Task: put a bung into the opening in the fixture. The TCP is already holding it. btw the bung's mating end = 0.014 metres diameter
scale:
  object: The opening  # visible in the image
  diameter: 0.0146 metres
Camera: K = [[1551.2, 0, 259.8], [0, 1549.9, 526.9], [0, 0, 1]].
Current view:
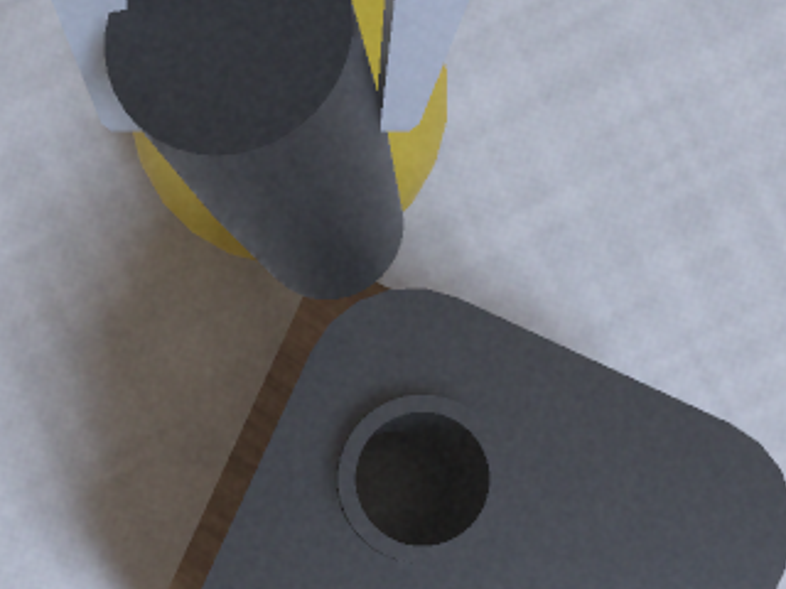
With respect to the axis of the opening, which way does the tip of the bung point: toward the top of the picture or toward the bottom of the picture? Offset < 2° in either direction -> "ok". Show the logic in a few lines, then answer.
Tip at (330, 228)
30 mm back along its center line: (249, 75)
If it were straight, that would be at (352, 135)
The difference has a component of 64.0 px toward the top of the picture
At about 16.22 px/mm, that's 64.0 / 16.22 = 3.9 mm
Its rear end leans asin(3.9 / 30) = 7° that way, so its tip points toward the bottom of the picture
=> down

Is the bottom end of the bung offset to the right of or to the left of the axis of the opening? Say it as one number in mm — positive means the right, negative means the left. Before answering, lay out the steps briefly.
Tip at (330, 228), opening at (422, 479)
Gap along the axis ≈ 43.2 mm
Pushed straight in, it lands at (312, 303)
Its miss has a component of 110.1 px to the left
Scale that way ≈ 9.21 px/mm
Offset = 110.1 / 9.21 = 12.0 mm
=> -12.0

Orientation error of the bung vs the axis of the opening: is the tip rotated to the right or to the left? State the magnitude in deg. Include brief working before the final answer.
Tip at (330, 228)
30 mm back along its center line: (249, 75)
If it were straight, that would be at (352, 135)
The difference has a component of 102.8 px to the left
At about 16.22 px/mm, that's 102.8 / 16.22 = 6.3 mm
Its rear end leans asin(6.3 / 30) = 12° that way, so its tip points to the right
=> right, 12°

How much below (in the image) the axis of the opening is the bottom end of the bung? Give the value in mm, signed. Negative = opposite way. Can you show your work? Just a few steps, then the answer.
Tip at (330, 228), opening at (422, 479)
Gap along the axis ≈ 43.2 mm
Pushed straight in, it lands at (312, 303)
Its miss has a component of 175.2 px toward the top of the picture
Scale that way ≈ 9.21 px/mm
Offset = 175.2 / 9.21 = 19.0 mm
=> -19.0
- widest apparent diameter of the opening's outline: 135 px
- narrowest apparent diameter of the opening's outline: 133 px
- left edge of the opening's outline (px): (355, 479)
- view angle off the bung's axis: 21°
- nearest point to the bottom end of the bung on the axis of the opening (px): (478, 464)
